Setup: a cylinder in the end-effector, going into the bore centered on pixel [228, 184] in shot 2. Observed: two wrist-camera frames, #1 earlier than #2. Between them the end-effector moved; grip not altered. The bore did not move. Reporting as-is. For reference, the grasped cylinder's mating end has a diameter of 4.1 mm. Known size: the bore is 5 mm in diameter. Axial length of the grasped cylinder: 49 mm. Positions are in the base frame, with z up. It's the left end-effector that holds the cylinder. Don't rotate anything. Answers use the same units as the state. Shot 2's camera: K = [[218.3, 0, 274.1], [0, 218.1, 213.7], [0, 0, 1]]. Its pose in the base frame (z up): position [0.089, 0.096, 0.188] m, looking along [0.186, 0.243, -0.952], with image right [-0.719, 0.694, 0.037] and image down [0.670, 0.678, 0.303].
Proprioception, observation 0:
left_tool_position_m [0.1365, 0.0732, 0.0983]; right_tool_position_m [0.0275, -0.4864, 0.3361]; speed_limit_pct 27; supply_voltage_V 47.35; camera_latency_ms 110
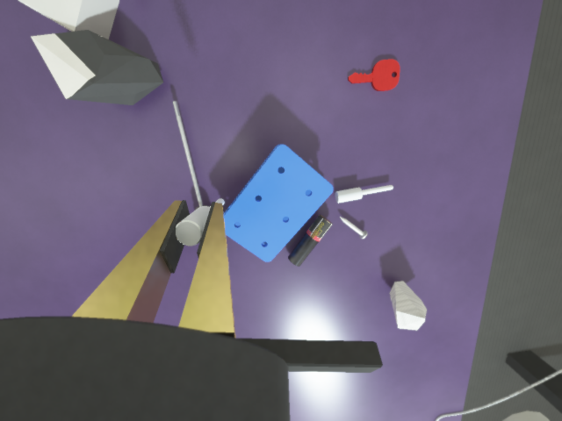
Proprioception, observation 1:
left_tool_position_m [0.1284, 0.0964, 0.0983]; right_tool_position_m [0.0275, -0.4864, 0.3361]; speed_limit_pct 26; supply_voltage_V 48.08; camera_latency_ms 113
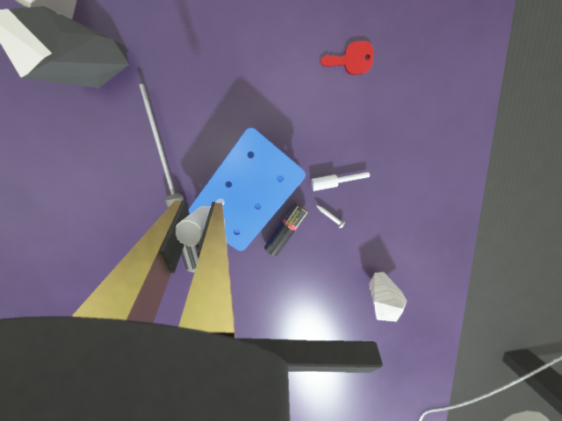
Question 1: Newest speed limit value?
26%
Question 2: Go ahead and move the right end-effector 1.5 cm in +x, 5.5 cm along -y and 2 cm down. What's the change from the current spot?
[0.0150, -0.0550, -0.0200]
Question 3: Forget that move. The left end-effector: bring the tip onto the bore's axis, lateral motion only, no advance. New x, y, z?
[0.1278, 0.0927, 0.0983]
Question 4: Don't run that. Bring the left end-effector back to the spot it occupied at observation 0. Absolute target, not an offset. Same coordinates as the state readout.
[0.1365, 0.0732, 0.0983]
